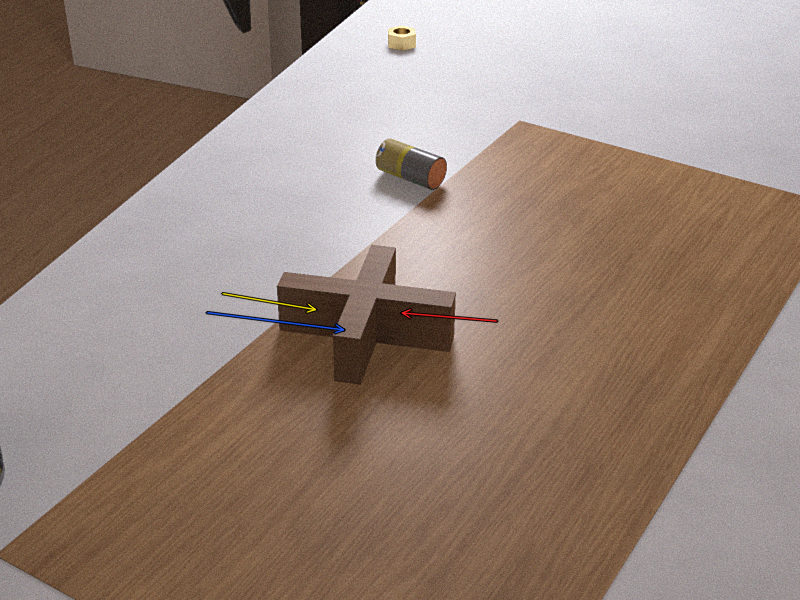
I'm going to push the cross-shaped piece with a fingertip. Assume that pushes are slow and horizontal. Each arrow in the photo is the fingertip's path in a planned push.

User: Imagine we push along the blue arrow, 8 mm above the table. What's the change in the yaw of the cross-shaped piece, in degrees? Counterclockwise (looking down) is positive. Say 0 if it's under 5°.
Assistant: 8
